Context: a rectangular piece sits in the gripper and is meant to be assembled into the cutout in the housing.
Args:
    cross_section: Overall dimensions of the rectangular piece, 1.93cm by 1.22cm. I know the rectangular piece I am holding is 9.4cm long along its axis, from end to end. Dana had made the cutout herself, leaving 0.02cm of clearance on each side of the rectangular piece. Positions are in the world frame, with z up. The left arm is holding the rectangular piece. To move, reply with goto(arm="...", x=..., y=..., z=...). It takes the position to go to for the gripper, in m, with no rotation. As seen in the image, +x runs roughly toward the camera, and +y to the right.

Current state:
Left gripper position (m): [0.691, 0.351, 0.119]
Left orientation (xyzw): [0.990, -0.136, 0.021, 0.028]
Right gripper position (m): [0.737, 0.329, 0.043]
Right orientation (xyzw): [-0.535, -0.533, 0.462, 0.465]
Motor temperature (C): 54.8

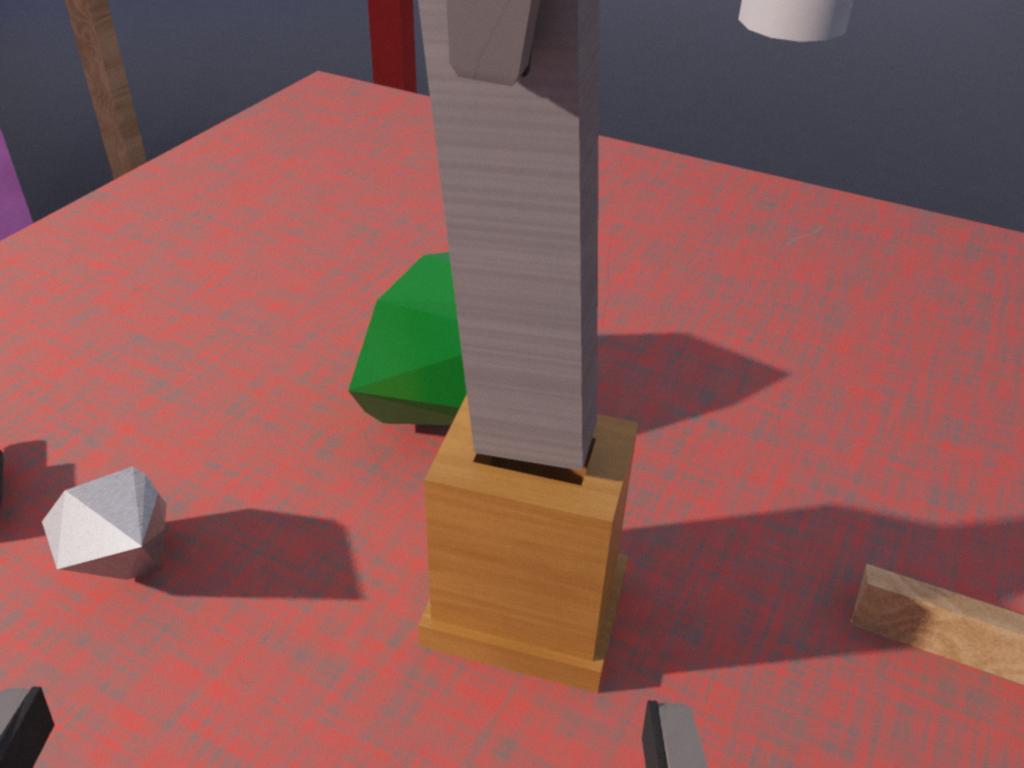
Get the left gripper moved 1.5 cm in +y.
goto(arm="left", x=0.691, y=0.366, z=0.119)
